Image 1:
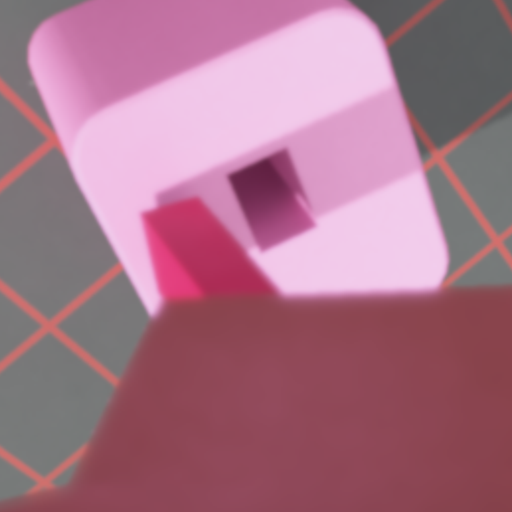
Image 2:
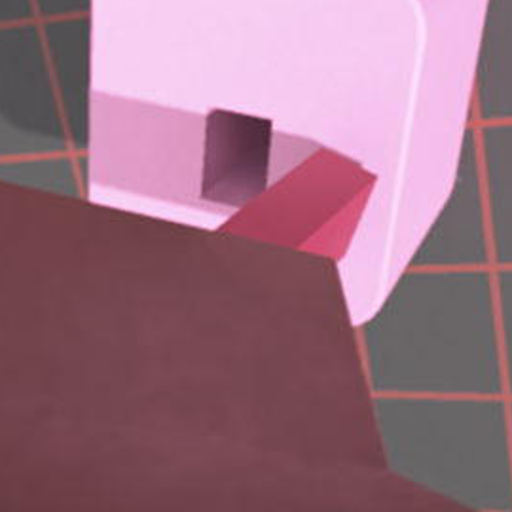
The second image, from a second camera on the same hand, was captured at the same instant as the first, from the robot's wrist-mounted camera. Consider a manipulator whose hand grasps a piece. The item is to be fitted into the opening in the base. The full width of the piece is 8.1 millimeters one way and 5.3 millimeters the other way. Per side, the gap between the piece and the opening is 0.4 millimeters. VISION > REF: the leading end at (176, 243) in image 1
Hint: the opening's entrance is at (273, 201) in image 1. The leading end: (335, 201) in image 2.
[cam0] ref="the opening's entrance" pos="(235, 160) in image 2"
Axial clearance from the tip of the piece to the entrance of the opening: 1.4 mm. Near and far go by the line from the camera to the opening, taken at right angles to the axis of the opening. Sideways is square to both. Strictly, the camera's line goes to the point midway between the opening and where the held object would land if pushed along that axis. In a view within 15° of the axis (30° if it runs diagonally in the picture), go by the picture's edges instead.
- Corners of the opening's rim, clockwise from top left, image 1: (225, 174), (287, 146), (319, 226), (260, 254)
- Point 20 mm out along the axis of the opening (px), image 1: (348, 307)
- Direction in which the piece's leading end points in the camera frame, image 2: [0.49, -0.42, 0.76]
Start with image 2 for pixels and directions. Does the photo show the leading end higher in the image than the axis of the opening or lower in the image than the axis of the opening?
Lower
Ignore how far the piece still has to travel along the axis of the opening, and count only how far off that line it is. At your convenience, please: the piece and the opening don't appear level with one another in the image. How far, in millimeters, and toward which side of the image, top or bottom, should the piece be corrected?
Toward the top, 1.6 mm
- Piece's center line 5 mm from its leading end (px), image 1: (195, 267)
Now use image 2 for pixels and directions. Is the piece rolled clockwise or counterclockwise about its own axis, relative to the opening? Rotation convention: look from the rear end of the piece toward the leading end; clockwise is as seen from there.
Clockwise
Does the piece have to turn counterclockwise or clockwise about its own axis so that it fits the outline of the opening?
Counterclockwise
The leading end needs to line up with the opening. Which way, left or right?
Left
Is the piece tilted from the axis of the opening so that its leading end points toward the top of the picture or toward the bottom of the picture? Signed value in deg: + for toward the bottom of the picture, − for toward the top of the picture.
1
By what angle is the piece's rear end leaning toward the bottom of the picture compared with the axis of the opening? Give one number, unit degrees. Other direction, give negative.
-1
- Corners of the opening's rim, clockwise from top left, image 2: (206, 105), (273, 118), (264, 214), (200, 199)
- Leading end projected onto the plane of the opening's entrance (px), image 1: (173, 237)
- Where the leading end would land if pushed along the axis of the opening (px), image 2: (339, 195)
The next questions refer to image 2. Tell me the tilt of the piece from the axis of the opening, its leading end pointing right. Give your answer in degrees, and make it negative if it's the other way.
5
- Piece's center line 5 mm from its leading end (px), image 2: (310, 222)
